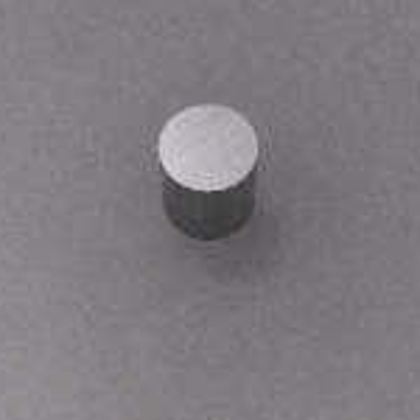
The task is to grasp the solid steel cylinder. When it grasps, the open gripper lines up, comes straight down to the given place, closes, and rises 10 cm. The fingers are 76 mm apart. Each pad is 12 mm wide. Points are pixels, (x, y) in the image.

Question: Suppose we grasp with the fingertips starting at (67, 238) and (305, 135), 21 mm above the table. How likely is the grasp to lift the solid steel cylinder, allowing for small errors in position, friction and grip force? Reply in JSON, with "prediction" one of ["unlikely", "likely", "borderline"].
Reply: {"prediction": "likely"}
